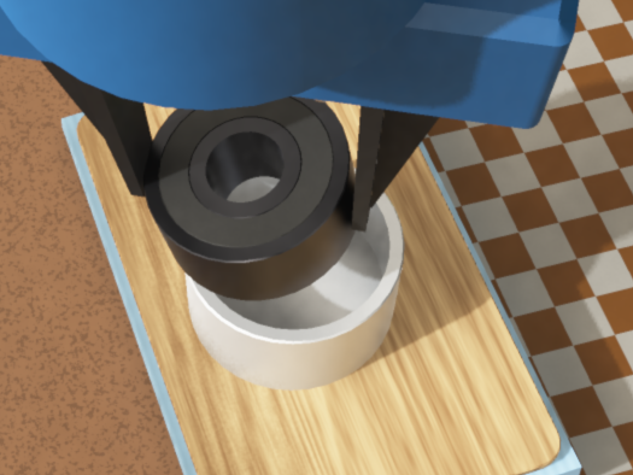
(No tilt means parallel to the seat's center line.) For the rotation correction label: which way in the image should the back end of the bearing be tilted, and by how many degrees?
Right, 9°
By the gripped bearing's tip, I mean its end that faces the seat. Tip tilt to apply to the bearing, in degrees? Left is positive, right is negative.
+9°
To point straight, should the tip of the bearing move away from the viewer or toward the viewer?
toward
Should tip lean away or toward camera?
toward
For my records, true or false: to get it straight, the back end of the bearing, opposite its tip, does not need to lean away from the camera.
False
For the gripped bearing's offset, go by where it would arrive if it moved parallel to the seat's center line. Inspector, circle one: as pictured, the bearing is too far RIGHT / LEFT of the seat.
Left
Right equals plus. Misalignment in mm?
-7.5 mm
